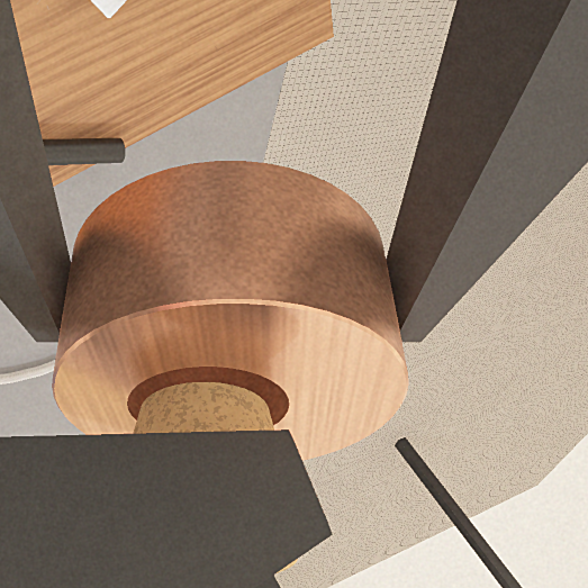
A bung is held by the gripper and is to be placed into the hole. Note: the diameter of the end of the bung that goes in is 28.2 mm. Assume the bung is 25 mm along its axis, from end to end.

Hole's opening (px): [208, 407]
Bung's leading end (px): [204, 413]
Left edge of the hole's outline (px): [127, 406]
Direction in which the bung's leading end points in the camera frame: [0.00, -0.82, 0.58]
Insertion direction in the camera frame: [0.00, -0.82, 0.57]
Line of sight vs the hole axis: 63°

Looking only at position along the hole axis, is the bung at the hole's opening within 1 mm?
Yes
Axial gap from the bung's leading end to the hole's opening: 0.3 mm
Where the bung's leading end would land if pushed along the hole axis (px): [204, 412]
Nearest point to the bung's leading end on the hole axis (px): [208, 408]

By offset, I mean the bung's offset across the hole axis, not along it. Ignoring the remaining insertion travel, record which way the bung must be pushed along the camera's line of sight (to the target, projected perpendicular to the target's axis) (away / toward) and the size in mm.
Toward, 1.9 mm

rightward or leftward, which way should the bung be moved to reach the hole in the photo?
rightward

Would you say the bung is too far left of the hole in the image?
Yes

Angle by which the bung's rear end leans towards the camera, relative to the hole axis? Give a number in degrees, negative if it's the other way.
1

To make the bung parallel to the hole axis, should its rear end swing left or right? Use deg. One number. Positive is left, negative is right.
0
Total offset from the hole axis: 2.0 mm
